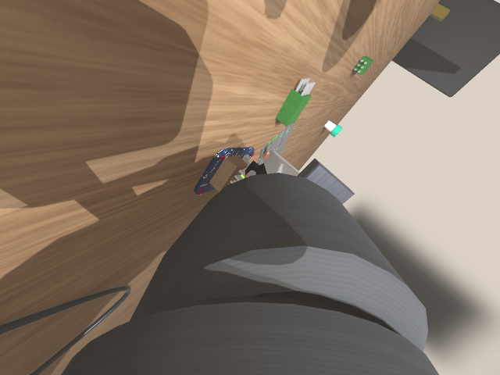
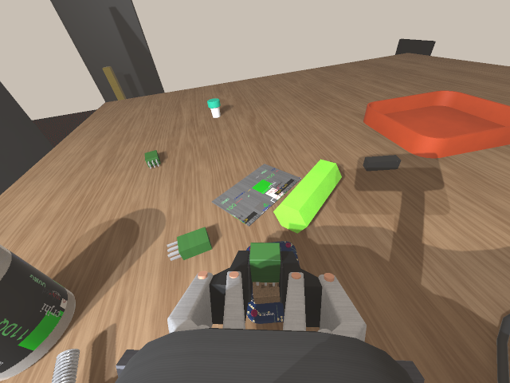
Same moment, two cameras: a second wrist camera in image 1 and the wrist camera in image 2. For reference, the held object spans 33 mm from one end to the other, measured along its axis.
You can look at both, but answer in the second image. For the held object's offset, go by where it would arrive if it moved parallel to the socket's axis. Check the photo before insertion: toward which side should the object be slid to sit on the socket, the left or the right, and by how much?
The right, 3 mm

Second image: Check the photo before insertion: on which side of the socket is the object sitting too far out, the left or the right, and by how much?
The left, 3 mm

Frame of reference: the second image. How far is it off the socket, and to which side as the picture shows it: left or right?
3 mm to the left

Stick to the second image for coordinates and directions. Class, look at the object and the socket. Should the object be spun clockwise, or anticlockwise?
anticlockwise

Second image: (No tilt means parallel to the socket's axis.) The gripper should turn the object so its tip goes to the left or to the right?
So the tip goes to the right.
